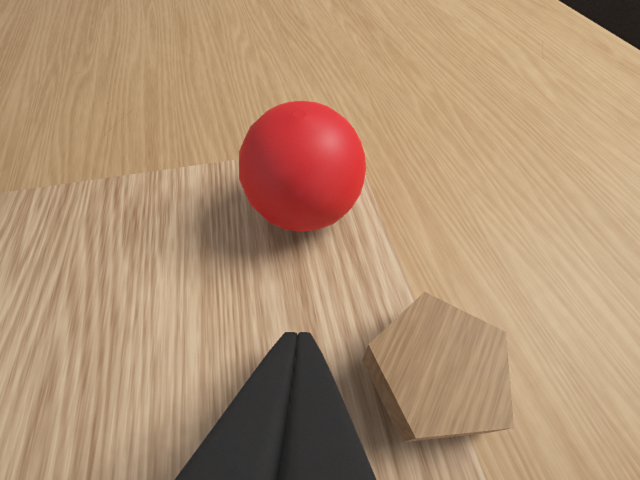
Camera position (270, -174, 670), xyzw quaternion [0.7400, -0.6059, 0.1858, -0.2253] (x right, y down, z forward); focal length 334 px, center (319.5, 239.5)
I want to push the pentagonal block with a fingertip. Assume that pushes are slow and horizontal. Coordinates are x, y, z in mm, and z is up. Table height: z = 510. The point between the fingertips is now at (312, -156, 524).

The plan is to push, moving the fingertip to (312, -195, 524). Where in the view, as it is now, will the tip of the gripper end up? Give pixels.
(387, 358)

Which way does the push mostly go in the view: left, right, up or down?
right

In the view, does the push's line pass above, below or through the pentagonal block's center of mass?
Through it

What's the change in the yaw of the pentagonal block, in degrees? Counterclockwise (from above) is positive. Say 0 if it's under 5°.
0

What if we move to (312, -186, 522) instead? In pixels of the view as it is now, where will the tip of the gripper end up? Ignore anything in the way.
(366, 357)

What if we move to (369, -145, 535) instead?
(303, 220)
